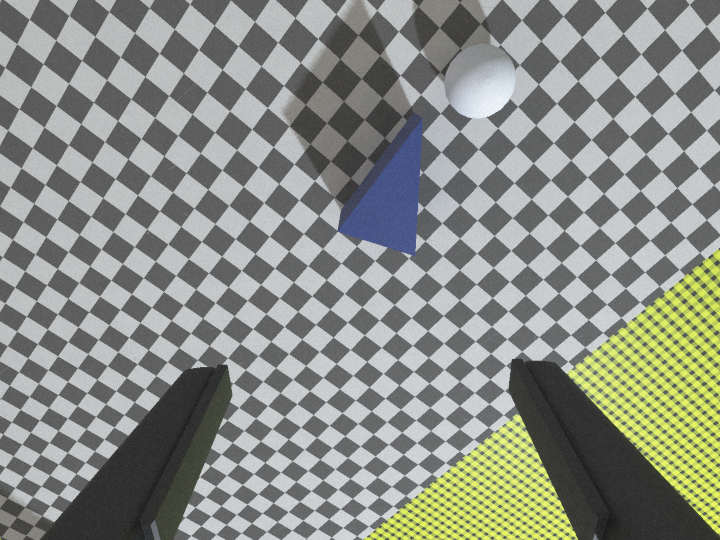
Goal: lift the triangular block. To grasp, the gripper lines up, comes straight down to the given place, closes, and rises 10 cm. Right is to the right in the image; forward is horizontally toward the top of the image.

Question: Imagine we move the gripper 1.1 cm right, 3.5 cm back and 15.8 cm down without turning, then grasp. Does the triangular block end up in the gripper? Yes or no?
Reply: No
